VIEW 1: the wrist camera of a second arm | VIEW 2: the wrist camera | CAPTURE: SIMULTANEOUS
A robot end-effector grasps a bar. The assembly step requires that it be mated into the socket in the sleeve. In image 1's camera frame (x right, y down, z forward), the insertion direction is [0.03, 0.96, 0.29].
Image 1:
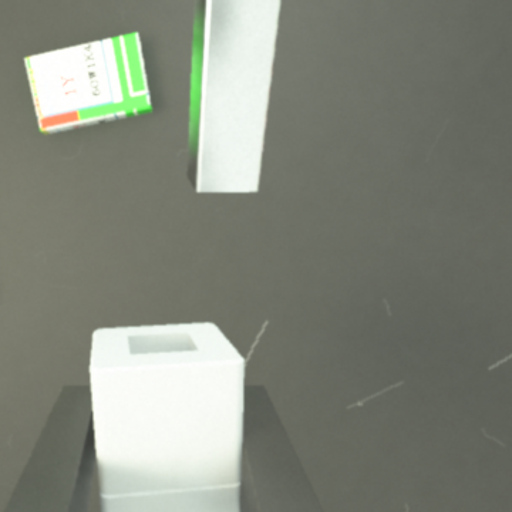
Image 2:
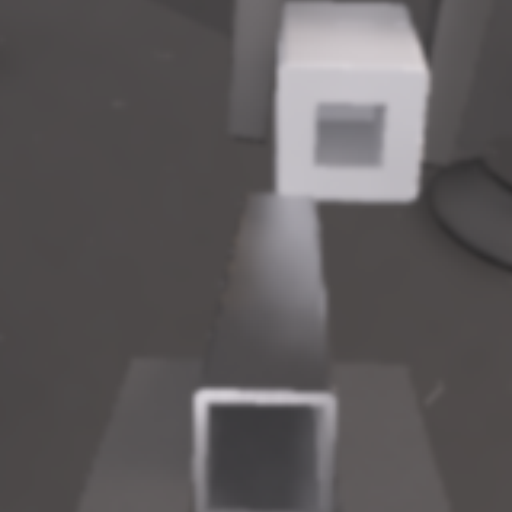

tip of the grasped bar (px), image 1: (221, 183)
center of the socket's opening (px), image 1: (161, 342)
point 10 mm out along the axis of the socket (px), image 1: (159, 284)
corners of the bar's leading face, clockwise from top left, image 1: (186, 175), (243, 175), (259, 191), (196, 192)
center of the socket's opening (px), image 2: (349, 135)
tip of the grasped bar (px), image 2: (278, 229)
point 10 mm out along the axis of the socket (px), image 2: (352, 162)
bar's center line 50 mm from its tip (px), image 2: (272, 335)
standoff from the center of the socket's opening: 25.6 mm
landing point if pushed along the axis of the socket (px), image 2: (279, 154)
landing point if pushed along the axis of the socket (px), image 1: (220, 333)

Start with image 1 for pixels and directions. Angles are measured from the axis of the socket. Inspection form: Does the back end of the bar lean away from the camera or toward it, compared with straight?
The back end leans 16° toward the camera.

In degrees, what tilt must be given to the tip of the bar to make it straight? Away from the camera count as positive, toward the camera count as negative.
-16°

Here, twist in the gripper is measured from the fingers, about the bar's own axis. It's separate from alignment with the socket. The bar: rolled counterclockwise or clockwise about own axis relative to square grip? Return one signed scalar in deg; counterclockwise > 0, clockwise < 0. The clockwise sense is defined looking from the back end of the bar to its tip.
0

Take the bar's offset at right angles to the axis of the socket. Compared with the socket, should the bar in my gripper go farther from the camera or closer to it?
It should go closer to the camera.

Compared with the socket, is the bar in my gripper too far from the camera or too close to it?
It's too far from the camera.

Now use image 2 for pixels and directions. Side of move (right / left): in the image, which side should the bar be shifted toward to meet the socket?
Right

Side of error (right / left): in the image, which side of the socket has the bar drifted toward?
Left
